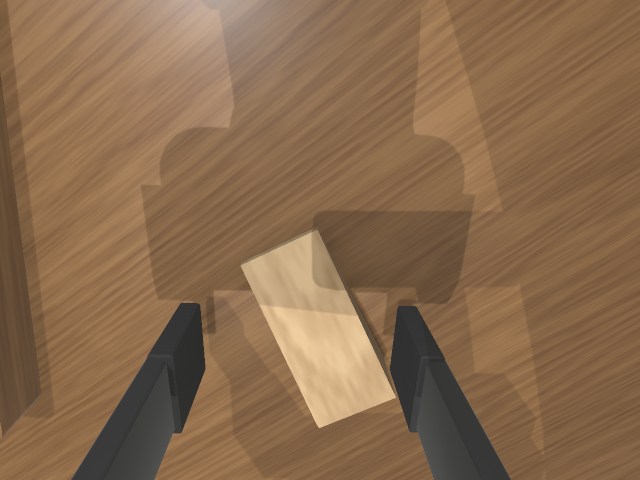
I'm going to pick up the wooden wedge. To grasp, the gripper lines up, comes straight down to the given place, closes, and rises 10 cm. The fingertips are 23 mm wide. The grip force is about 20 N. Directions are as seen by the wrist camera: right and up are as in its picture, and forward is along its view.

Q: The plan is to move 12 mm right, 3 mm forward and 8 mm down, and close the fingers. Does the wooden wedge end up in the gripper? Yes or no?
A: No

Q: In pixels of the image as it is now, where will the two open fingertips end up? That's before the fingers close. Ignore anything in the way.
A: (242, 360) and (427, 361)
